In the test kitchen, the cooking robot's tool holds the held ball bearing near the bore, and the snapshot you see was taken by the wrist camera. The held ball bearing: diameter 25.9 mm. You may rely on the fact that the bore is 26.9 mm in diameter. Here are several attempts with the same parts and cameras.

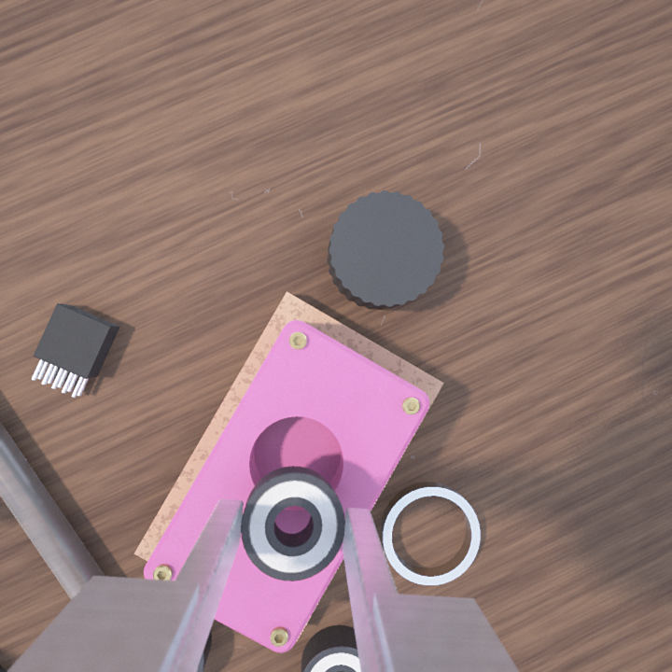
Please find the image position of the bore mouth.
(296, 463)

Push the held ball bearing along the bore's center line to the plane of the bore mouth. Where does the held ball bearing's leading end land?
(293, 506)

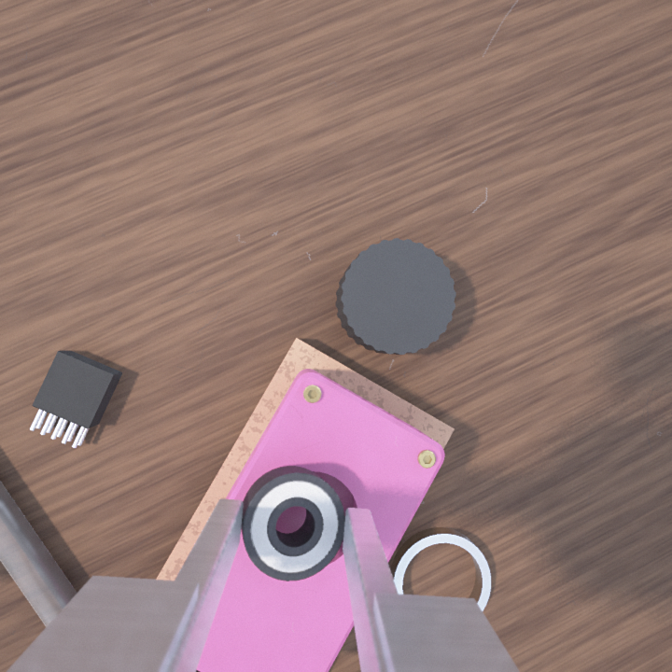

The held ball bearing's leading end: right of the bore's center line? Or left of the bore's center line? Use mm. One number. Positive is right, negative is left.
-6

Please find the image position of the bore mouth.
(310, 519)

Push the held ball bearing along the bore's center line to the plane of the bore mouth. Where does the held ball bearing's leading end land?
(288, 511)

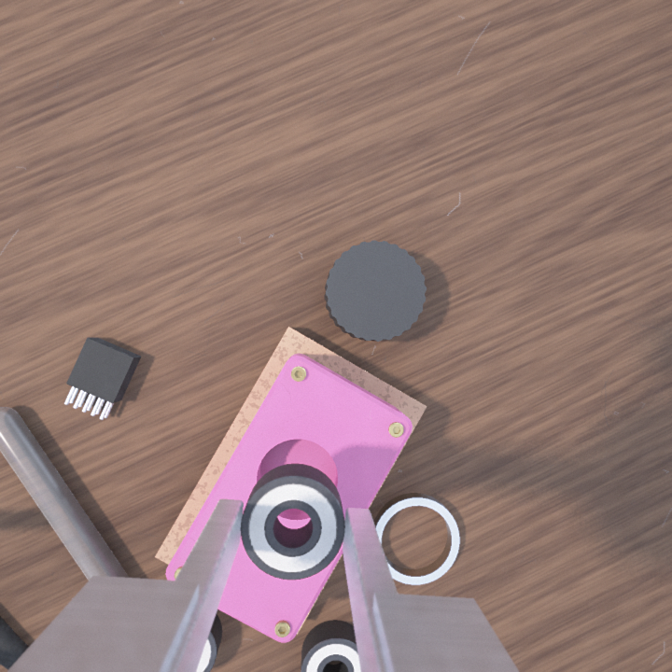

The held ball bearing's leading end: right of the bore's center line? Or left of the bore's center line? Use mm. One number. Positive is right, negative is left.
0

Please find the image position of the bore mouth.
(297, 479)

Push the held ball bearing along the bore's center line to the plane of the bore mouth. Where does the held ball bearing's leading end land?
(297, 479)

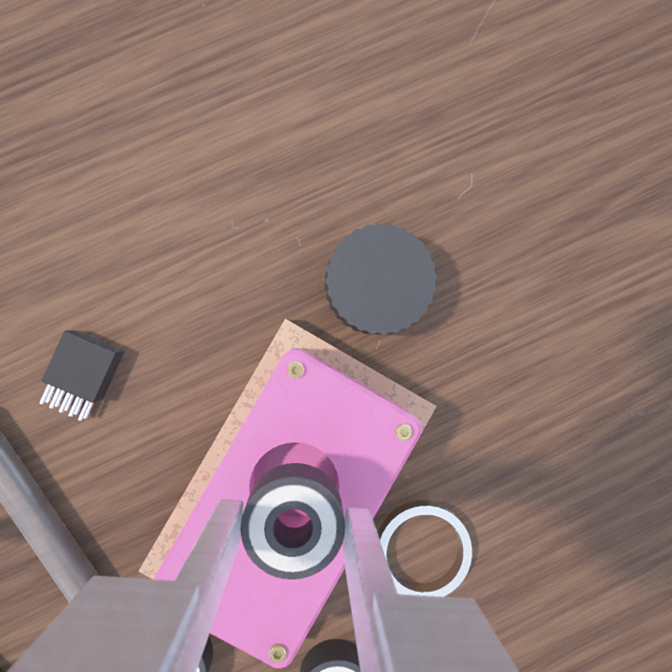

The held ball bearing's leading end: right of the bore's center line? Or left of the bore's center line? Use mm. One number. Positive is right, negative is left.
1

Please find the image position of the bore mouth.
(294, 487)

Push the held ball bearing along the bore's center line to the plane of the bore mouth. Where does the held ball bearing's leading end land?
(296, 494)

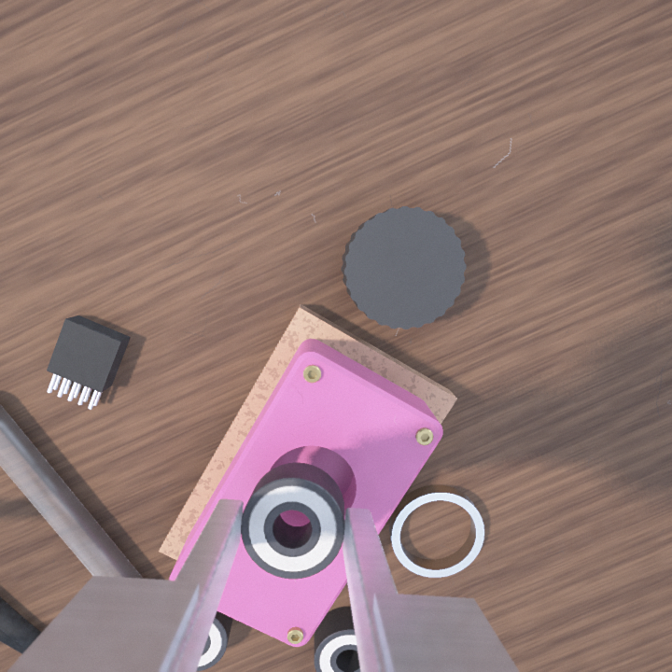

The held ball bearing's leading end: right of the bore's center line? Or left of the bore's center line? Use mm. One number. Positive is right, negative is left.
-4

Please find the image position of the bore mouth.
(310, 488)

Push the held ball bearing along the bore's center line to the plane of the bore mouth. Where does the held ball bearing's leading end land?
(298, 489)

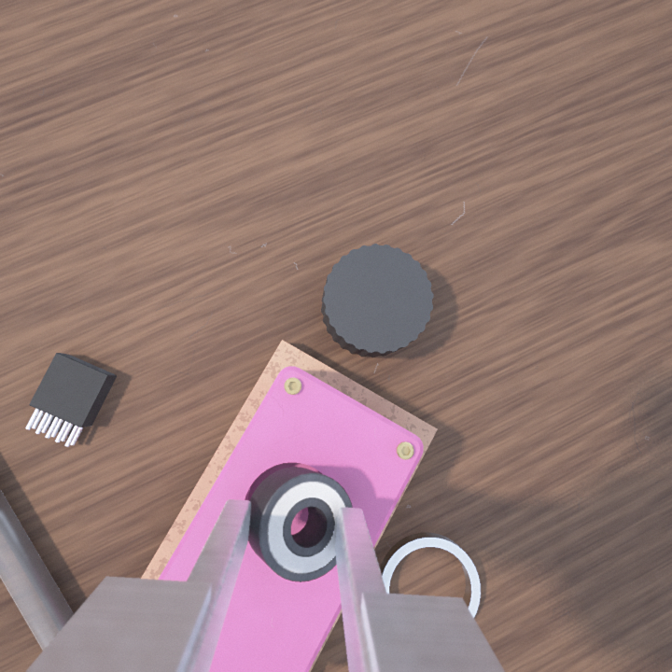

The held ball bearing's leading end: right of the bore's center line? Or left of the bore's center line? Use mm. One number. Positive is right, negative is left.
0

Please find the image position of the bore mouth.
(291, 511)

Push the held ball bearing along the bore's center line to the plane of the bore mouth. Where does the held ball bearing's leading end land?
(292, 510)

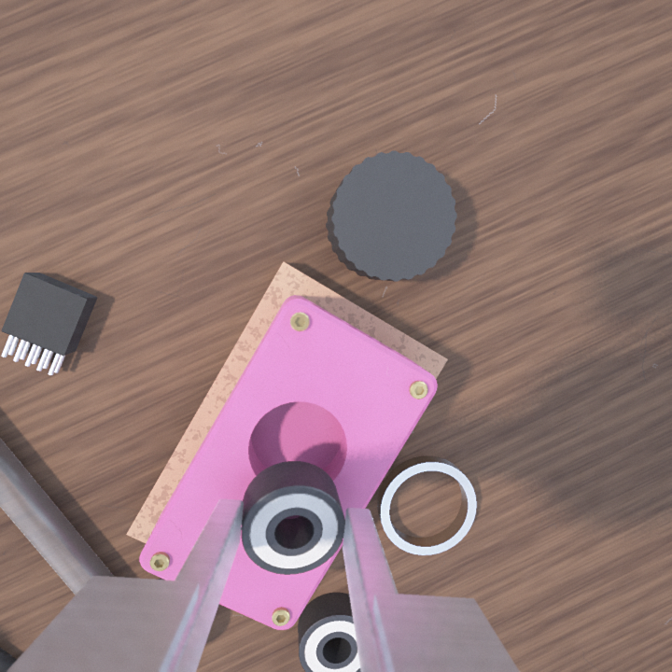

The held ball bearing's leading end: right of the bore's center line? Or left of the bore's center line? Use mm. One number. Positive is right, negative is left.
-3

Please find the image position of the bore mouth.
(298, 449)

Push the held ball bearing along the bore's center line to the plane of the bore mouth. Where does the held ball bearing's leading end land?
(290, 499)

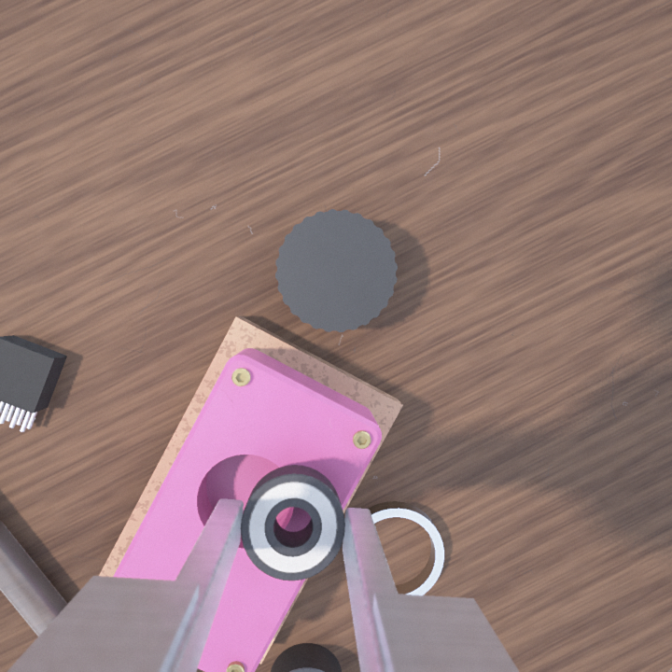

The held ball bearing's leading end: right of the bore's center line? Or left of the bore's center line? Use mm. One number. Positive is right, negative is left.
14

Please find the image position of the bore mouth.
(245, 501)

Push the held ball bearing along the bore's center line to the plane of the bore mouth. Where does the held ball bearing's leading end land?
(294, 507)
